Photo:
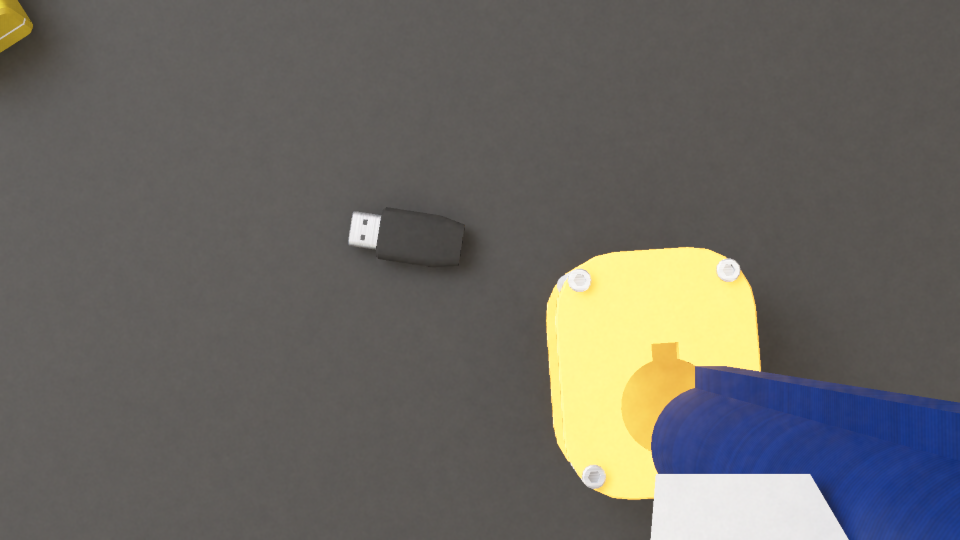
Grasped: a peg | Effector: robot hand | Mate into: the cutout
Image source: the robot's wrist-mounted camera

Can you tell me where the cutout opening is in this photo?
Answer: [669, 406]

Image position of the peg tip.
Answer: [709, 445]

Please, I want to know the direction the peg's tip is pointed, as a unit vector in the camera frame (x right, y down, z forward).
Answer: [0.00, 0.05, 1.00]

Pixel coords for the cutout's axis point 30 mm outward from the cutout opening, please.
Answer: [703, 420]

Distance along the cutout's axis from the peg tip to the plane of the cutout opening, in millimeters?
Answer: Unclear when looking along the axis: roughly 40 to 62 mm. A look from the side would settle it.

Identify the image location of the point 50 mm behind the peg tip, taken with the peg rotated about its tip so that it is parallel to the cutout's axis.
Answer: [818, 499]

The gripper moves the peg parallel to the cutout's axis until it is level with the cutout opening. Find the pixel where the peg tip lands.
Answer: [658, 419]

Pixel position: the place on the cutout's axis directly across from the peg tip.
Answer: [723, 428]

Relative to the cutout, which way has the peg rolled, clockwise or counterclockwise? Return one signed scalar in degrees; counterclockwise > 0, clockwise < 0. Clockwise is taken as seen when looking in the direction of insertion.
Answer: -4

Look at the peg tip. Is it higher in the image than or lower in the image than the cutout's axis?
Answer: lower

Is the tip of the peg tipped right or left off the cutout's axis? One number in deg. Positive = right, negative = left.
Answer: 0

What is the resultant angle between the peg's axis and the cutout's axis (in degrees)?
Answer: 0 degrees
